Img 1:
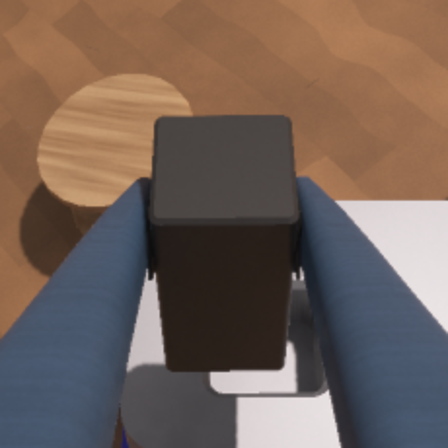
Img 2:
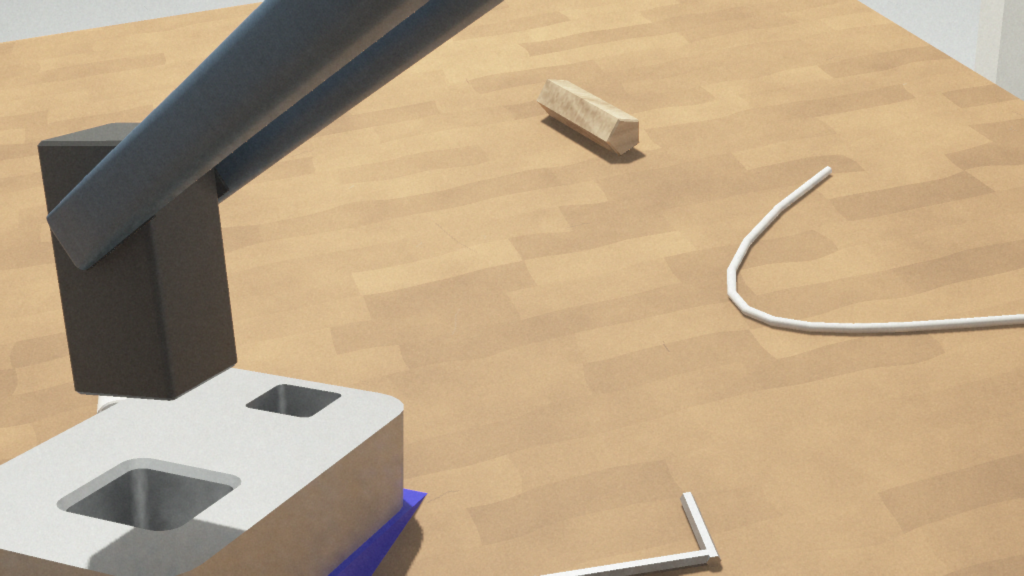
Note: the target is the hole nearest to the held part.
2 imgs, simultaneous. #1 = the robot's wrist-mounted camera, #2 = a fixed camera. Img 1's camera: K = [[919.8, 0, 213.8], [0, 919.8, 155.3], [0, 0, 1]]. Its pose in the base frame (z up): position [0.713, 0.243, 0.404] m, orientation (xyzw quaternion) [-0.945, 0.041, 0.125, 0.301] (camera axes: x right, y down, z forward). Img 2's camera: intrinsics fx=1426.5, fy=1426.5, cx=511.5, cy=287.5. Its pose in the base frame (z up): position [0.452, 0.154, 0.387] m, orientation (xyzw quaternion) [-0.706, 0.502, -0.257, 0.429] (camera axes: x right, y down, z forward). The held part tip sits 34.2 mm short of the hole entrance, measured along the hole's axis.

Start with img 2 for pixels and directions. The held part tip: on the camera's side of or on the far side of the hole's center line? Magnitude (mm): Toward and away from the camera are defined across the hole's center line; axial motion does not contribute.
camera's side, 16 mm

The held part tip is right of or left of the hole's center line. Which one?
right

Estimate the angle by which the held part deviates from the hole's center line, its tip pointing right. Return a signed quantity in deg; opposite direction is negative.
+4.8

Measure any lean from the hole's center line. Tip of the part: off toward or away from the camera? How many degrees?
Toward, 3.1°

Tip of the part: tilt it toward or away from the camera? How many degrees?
Away, 3.1°

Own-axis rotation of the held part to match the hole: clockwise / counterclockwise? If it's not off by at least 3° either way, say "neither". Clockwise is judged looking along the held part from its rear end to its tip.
neither

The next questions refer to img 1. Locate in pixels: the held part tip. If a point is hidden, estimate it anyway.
(224, 320)

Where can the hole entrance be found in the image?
(265, 336)

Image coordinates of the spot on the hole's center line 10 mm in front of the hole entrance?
(267, 319)

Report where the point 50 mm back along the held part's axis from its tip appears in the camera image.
(223, 183)

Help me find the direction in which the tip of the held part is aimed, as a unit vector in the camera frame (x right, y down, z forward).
[0.01, 0.66, 0.75]

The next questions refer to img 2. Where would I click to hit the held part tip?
(158, 379)

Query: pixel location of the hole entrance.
(151, 492)

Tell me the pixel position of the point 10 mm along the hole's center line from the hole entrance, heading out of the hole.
(149, 453)

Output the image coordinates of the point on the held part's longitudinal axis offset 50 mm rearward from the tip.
(127, 156)

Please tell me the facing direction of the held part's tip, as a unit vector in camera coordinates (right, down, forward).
[0.07, 0.97, 0.25]

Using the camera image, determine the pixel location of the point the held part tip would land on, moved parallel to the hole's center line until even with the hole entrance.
(164, 519)

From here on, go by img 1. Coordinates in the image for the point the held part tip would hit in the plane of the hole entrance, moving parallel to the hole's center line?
(224, 377)

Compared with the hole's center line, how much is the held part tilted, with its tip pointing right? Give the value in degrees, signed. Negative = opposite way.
+0.7

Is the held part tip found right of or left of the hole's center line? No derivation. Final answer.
left

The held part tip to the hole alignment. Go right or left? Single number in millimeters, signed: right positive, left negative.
+10
